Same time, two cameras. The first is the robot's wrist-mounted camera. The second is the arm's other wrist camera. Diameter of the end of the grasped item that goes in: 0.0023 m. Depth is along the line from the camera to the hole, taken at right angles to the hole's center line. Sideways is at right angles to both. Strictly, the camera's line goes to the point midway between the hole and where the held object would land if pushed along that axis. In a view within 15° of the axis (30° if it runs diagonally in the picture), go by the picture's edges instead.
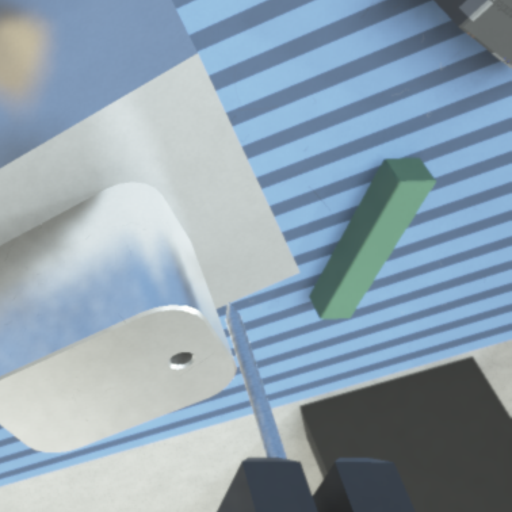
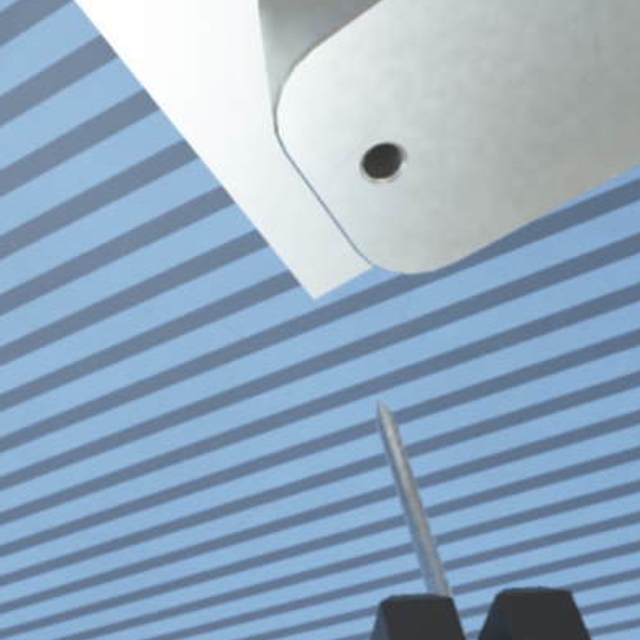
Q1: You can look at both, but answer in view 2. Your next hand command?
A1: Swing the grasped item's back end 3.6 deg left and 4.3 deg closer to the camera, pivoting on its leading end. Shift the grasped item 6.7 mm right and 25.9 mm closer to the camera. Then slide it straight in.
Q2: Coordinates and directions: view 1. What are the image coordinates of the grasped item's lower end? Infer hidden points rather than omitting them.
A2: (228, 302)
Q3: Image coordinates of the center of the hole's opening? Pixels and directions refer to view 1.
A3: (181, 360)
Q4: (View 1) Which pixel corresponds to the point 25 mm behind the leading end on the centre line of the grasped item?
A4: (271, 439)
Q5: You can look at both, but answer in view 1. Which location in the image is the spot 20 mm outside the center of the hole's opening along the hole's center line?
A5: (210, 452)
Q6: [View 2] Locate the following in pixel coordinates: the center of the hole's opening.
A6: (383, 163)
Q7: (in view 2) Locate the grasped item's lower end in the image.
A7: (379, 400)
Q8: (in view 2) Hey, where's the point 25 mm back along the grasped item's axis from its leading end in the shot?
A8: (431, 566)
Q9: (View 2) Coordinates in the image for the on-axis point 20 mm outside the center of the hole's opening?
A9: (413, 266)
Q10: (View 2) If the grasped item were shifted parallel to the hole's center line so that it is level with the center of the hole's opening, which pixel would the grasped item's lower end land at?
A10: (368, 351)
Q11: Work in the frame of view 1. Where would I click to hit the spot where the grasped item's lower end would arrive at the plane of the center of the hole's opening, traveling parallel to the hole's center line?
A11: (211, 258)
